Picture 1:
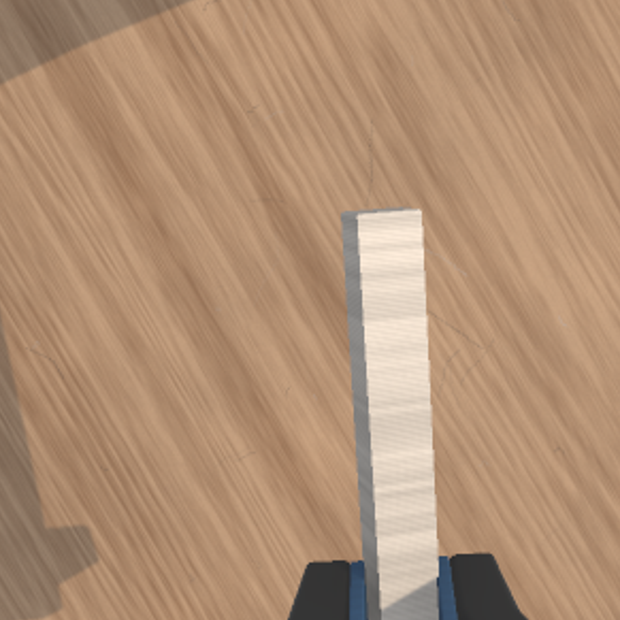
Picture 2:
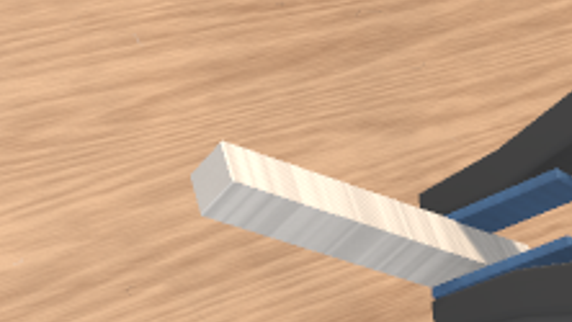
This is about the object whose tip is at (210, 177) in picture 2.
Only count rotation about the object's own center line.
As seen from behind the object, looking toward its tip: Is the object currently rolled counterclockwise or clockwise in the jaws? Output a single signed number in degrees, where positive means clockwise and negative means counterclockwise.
16
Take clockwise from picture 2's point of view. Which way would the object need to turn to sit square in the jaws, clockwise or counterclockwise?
Clockwise
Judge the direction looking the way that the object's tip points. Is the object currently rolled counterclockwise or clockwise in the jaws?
Clockwise
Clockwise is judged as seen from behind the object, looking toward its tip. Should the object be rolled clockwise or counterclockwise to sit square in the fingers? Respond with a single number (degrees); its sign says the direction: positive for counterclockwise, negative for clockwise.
16
